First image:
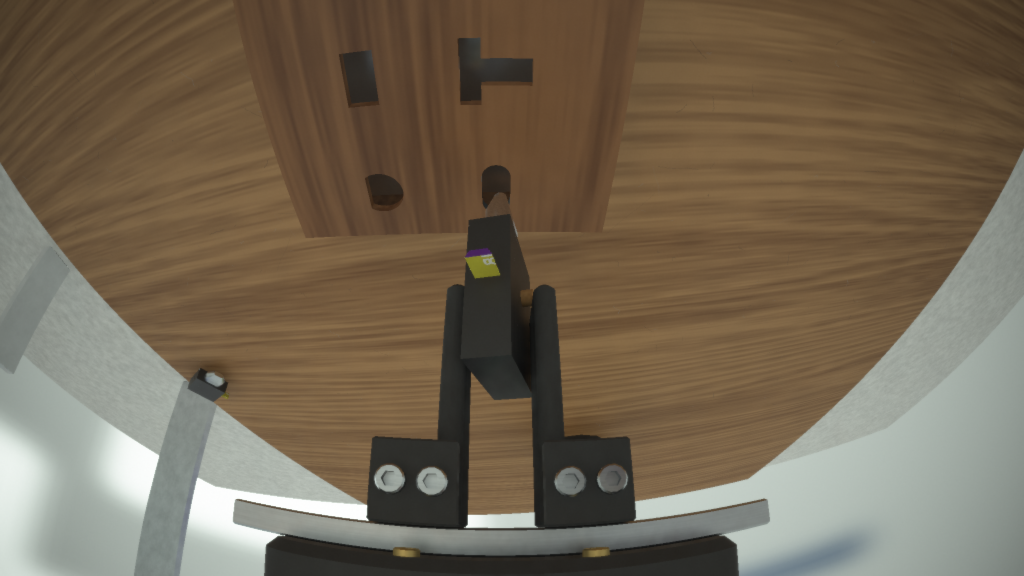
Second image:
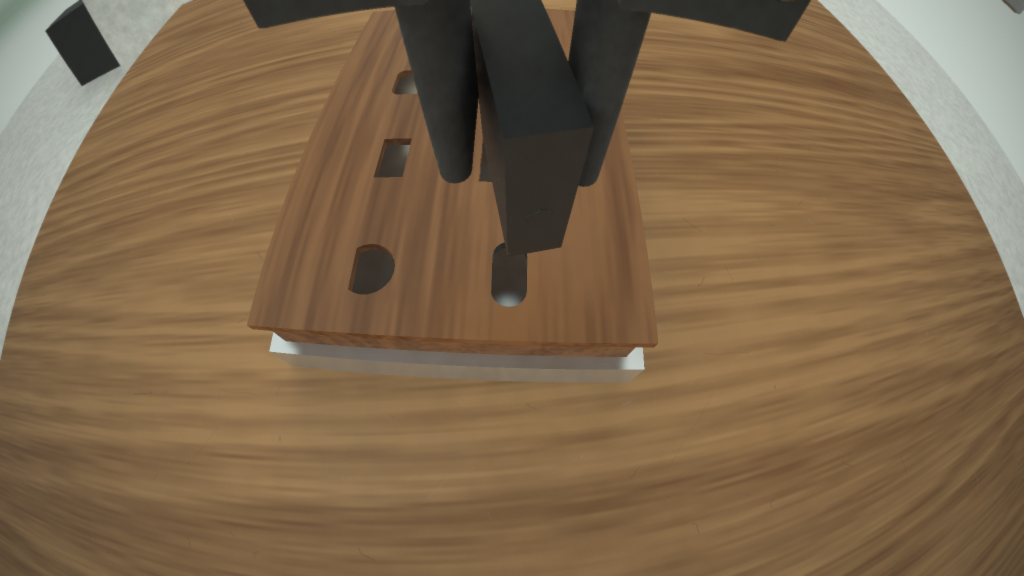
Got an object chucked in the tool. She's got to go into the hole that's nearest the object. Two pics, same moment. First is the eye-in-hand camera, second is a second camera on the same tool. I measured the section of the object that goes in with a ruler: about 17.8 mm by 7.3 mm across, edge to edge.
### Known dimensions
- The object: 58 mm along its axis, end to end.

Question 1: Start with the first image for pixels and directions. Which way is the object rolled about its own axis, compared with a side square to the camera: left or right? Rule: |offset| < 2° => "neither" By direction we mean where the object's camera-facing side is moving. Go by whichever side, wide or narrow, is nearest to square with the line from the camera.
left

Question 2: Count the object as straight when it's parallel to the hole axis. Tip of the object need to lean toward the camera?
No

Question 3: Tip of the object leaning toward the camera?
Yes

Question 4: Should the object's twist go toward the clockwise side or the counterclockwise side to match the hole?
clockwise

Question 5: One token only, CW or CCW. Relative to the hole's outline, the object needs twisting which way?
CW

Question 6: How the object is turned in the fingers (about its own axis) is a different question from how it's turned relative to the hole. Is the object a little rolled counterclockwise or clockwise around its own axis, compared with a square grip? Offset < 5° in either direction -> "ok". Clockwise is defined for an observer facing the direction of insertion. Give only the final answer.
counterclockwise

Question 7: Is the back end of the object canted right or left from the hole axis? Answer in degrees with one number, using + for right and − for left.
-1

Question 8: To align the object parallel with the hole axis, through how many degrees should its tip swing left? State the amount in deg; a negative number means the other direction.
1

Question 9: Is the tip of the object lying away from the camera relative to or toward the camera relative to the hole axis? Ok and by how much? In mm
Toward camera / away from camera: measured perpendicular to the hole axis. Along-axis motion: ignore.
toward, 6 mm
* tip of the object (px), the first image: (502, 202)
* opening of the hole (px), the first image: (496, 189)
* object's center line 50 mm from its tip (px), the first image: (501, 351)
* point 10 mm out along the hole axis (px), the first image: (496, 207)
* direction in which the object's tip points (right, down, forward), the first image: [-0.01, -0.85, 0.53]
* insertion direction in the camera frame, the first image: [-0.03, -0.75, 0.66]
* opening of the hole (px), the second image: (509, 272)
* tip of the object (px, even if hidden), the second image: (518, 225)
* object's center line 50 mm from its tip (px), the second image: (522, 86)
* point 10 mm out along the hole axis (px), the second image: (510, 254)
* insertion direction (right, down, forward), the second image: [-0.02, 0.43, 0.90]
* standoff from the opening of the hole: 15 mm
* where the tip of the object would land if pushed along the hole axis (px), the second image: (516, 255)
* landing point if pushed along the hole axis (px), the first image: (501, 176)

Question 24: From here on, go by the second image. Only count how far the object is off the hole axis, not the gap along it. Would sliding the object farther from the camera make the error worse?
Yes

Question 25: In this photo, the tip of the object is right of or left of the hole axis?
right

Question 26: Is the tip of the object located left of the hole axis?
no
